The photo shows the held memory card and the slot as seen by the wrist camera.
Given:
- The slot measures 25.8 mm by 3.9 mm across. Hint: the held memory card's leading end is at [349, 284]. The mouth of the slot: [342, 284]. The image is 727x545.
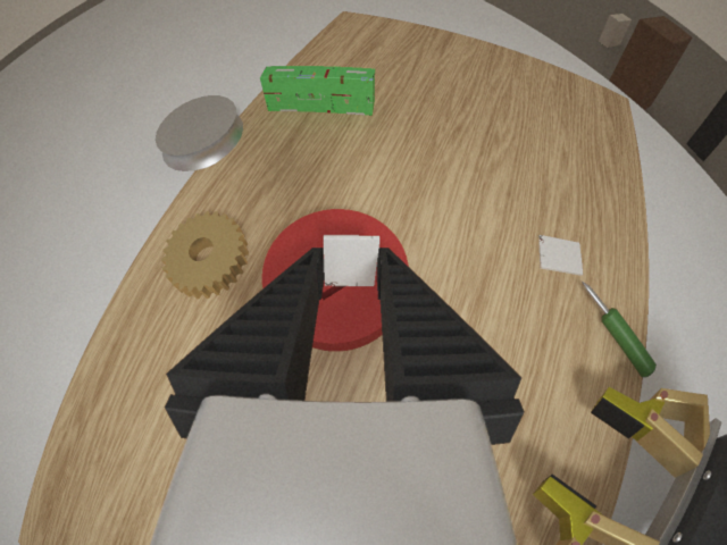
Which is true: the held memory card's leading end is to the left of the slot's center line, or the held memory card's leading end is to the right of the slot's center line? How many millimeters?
right, 3.6 mm
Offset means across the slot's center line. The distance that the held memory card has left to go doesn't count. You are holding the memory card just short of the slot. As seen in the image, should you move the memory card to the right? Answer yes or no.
No
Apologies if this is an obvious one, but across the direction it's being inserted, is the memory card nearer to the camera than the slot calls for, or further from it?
nearer
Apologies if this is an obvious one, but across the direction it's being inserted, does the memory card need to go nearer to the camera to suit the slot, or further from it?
further
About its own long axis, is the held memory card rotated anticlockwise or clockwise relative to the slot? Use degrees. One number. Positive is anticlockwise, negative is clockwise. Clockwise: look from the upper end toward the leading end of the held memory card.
-33
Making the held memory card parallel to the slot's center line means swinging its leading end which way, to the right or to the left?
right
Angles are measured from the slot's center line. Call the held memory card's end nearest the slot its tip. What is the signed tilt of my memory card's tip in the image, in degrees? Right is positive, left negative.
-6°
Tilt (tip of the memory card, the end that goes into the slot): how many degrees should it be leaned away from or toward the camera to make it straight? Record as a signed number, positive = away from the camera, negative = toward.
16°
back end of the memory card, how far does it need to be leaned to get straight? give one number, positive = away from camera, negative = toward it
-16°
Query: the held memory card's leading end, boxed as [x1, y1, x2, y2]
[325, 282, 373, 286]
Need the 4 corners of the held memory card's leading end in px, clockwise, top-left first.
[325, 282], [373, 283], [373, 286], [325, 285]
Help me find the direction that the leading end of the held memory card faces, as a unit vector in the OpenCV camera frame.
[-0.06, 0.66, 0.75]
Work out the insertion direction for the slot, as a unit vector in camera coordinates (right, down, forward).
[0.01, 0.42, 0.91]
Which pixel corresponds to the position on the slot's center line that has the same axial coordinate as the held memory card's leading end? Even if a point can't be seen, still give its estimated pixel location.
[341, 276]
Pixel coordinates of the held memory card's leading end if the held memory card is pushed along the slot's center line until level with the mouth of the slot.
[350, 291]
